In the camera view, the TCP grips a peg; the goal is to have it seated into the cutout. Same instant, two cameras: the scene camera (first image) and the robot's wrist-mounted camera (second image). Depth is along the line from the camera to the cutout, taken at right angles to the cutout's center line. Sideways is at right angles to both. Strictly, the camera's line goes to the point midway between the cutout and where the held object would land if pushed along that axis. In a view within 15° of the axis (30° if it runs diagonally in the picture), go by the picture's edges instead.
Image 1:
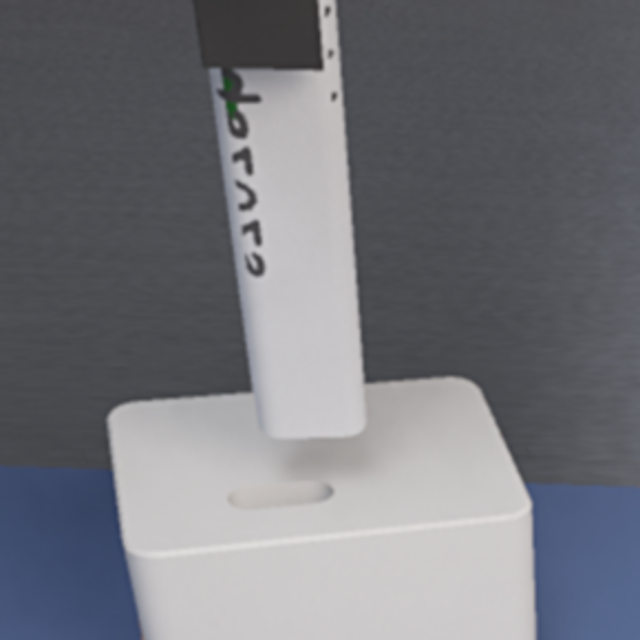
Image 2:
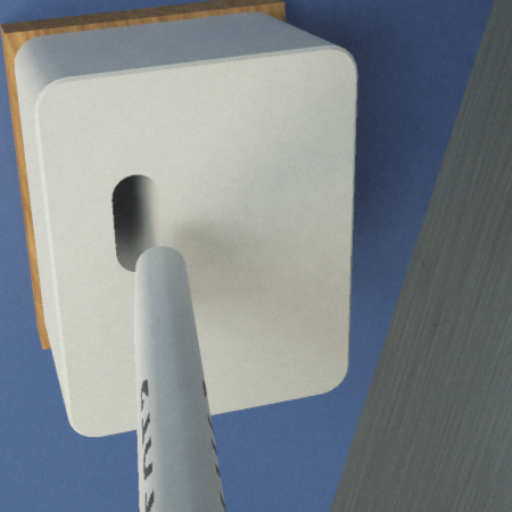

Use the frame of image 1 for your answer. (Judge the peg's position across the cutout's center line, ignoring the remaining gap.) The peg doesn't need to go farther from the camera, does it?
No, it doesn't.
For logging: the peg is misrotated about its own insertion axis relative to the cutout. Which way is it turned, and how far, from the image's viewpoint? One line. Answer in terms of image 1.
clockwise 5 degrees
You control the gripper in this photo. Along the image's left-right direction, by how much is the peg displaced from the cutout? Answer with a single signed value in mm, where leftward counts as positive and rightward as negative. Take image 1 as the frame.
-7.4 mm
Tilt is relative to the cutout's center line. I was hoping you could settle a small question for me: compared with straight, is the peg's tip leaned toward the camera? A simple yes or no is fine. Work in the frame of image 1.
No
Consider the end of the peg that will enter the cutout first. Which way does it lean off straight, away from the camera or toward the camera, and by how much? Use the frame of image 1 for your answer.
Away from the camera, 12°
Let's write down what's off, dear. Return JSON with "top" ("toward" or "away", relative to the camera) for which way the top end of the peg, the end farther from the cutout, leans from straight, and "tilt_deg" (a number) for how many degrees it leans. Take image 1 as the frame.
{"top": "toward", "tilt_deg": 12}
